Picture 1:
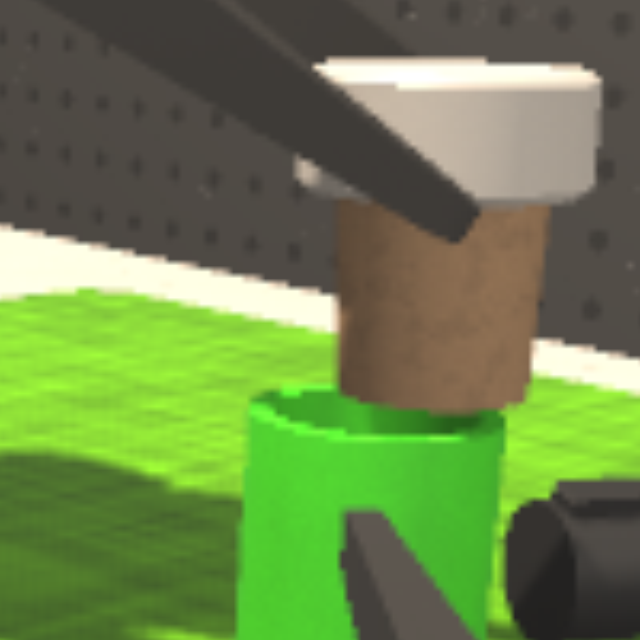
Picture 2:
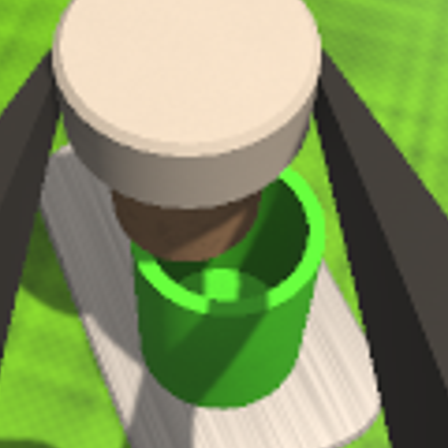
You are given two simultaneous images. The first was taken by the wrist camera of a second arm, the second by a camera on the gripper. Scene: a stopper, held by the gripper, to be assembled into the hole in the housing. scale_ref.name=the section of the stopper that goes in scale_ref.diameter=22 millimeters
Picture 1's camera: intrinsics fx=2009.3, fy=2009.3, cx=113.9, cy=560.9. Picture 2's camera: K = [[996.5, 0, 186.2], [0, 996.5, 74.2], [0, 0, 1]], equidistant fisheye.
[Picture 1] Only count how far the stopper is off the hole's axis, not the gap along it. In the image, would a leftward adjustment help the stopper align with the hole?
Yes
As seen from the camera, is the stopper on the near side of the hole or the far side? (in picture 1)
far
